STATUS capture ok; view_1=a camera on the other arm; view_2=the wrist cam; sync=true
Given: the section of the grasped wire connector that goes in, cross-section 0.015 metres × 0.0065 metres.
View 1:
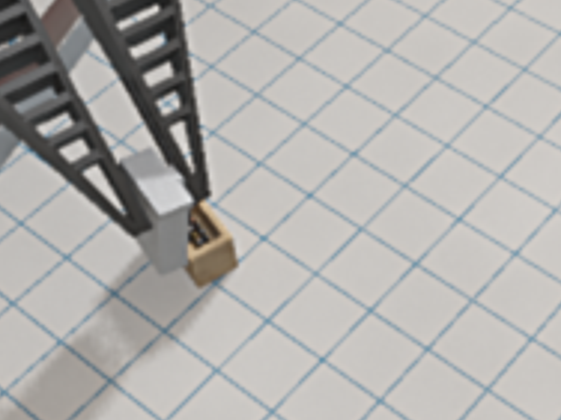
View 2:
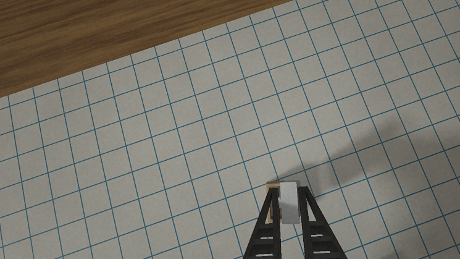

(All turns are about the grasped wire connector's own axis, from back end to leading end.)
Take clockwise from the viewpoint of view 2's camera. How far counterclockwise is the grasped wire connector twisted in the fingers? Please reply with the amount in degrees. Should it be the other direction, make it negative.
0
